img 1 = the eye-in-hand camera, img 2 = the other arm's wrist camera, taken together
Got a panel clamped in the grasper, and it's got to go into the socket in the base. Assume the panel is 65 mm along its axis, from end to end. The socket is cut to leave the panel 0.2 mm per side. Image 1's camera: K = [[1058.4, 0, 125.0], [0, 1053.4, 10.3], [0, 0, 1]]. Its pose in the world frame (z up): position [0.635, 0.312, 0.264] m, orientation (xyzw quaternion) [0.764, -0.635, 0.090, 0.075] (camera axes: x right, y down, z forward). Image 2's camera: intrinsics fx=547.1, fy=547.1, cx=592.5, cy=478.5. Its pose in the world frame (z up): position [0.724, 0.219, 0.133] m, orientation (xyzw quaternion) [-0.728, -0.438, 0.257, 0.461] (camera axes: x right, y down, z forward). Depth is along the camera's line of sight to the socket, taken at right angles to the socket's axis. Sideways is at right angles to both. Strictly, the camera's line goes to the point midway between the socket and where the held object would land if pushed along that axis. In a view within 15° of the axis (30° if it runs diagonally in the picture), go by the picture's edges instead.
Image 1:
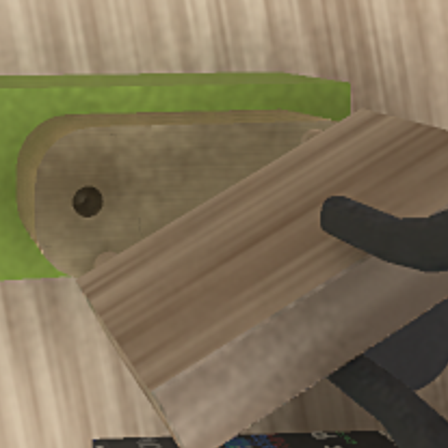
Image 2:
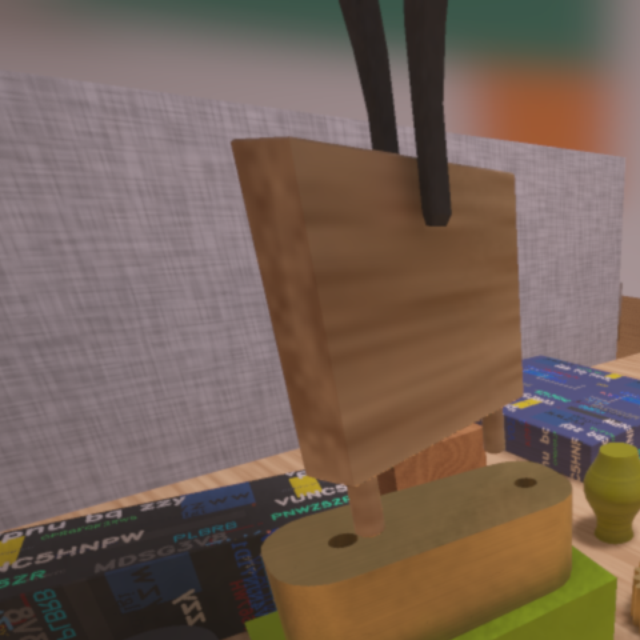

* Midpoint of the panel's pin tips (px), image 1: (212, 202)
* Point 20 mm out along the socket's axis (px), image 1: (238, 216)
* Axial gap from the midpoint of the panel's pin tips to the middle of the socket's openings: 6.1 mm
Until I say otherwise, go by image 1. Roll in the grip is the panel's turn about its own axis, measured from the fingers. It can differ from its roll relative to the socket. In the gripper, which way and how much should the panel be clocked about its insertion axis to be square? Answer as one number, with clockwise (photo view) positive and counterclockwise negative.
28.3°
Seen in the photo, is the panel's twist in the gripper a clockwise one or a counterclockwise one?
It's a counterclockwise twist.
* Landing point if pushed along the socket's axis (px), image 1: (202, 196)
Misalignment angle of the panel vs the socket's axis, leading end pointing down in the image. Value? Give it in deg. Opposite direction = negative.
-1.3
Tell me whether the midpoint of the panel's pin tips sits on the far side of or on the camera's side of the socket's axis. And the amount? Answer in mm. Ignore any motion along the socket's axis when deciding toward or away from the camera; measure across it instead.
Camera's side, 0.2 mm
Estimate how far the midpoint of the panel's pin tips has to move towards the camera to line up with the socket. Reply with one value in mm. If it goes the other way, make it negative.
-0.2
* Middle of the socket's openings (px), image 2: (443, 508)
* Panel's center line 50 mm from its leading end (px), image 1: (321, 273)
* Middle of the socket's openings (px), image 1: (203, 196)
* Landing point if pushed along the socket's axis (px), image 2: (444, 508)
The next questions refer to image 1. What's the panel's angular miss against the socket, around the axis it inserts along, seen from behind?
28.3 degrees counterclockwise
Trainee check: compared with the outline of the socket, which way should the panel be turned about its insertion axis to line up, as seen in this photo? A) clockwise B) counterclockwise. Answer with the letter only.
A
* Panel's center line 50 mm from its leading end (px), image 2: (415, 248)
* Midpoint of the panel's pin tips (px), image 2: (442, 485)
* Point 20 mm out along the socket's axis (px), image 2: (435, 428)
